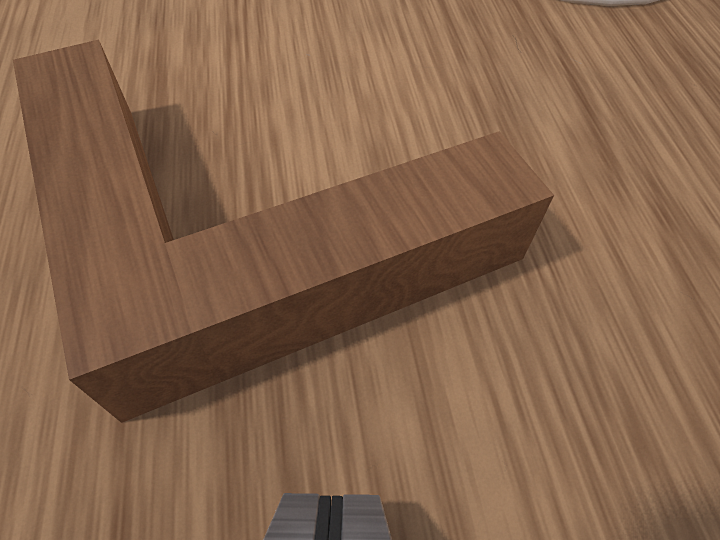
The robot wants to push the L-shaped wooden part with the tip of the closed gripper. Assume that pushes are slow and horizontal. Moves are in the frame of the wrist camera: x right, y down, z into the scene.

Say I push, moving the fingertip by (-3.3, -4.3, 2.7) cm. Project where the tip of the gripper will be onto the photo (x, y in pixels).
(203, 288)

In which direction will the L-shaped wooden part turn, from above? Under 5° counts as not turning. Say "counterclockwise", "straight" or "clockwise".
clockwise
